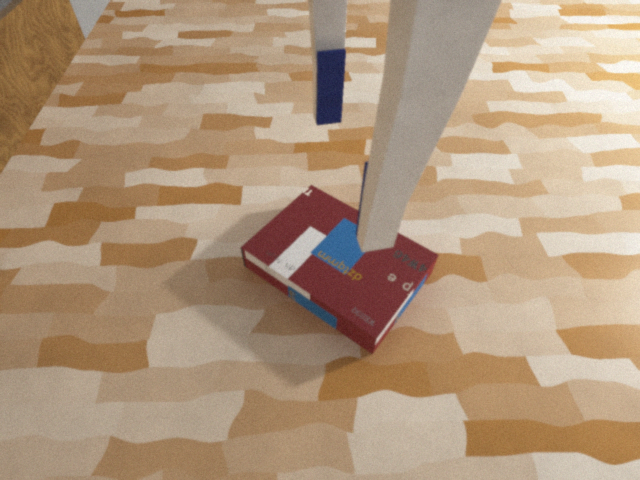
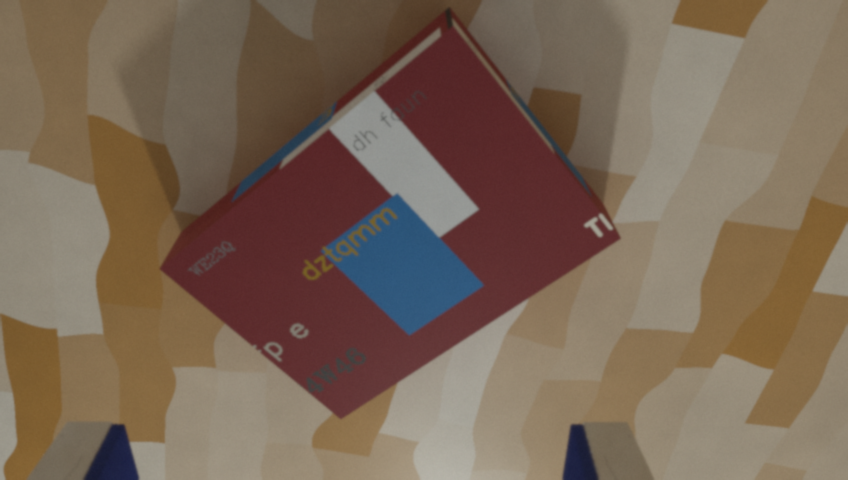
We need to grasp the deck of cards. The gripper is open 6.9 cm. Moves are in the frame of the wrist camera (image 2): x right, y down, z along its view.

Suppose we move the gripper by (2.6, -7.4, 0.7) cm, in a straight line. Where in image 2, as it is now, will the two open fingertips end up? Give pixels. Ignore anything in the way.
(303, 0) and (707, 3)

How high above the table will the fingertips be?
3.7 cm

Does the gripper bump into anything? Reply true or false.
false

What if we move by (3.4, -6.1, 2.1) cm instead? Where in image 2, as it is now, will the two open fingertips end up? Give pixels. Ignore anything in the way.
(357, 92) and (720, 94)

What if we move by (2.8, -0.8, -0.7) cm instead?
(302, 408) and (764, 409)

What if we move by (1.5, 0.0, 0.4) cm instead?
(234, 442) and (650, 442)
